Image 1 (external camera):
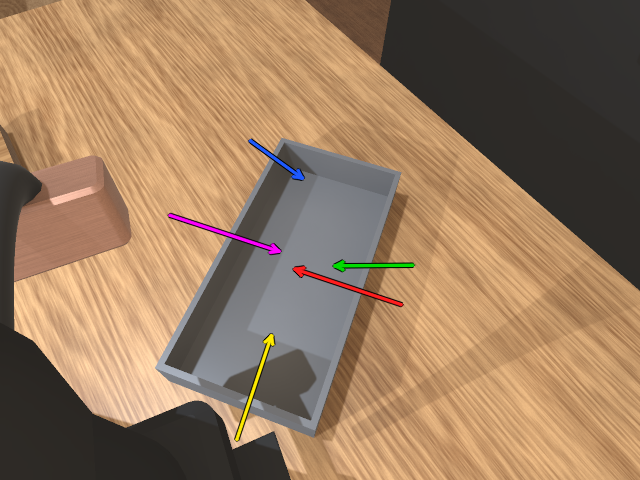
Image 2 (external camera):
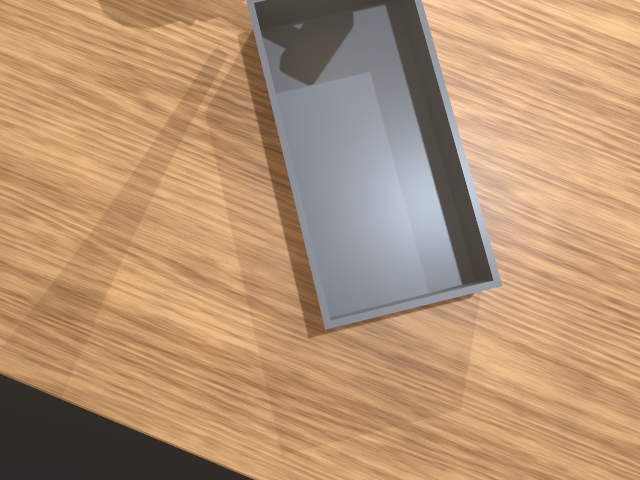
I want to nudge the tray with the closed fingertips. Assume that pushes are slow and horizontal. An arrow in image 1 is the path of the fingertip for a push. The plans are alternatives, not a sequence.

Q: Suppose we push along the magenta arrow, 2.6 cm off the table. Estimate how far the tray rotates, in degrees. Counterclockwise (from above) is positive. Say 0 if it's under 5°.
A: 0

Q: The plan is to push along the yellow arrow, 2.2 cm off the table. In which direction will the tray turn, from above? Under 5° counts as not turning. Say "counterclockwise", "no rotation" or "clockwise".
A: no rotation

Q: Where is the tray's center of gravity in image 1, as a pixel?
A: (295, 271)
